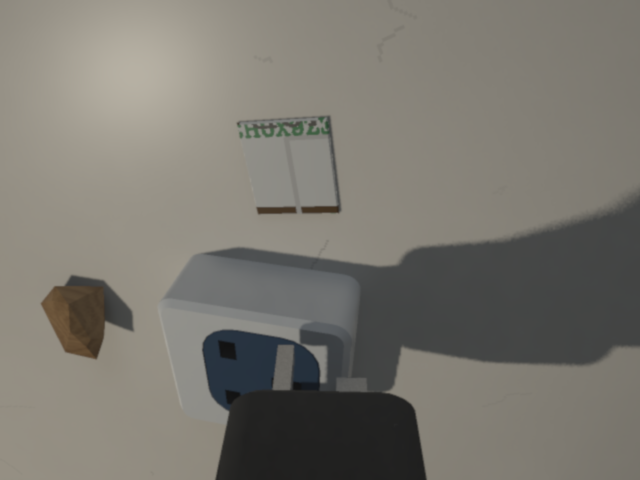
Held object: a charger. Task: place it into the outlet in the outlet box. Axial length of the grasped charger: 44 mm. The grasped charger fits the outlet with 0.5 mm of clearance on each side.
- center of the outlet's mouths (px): [261, 380]
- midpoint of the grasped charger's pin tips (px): [323, 380]
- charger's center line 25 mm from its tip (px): [321, 471]
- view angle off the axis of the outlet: 55 degrees
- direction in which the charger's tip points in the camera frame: [0.02, -0.58, 0.82]
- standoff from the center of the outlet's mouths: 3.5 mm
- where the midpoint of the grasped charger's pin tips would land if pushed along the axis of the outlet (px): [325, 370]

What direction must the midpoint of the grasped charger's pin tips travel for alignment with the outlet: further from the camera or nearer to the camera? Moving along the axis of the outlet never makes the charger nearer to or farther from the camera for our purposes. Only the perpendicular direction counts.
further

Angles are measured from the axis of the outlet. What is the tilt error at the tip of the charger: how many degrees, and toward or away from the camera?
2° away from the camera

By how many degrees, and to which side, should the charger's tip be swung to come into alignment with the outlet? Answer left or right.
9 degrees, right

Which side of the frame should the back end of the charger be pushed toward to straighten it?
Left

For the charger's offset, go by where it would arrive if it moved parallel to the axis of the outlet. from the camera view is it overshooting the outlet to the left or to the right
to the right

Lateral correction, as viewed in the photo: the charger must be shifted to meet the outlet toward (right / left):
Left
